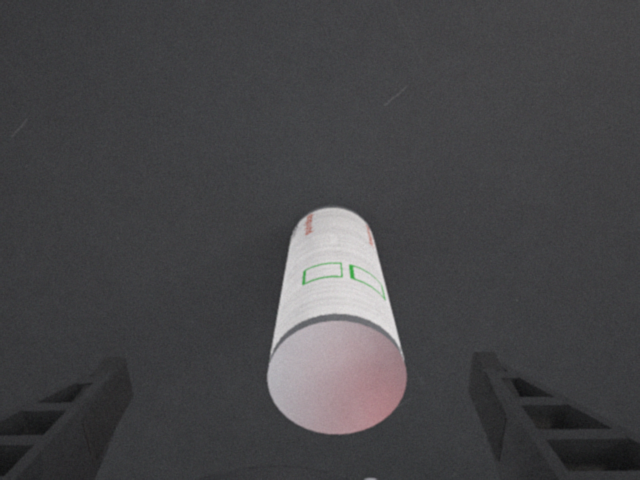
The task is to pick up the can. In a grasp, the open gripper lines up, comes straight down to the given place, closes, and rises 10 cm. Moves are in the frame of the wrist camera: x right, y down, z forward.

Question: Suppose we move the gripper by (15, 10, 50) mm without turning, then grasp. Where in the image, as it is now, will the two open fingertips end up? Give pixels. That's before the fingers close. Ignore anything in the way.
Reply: (214, 367) and (468, 363)

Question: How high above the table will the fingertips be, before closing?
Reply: 115 mm

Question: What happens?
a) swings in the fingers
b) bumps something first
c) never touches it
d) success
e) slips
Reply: d
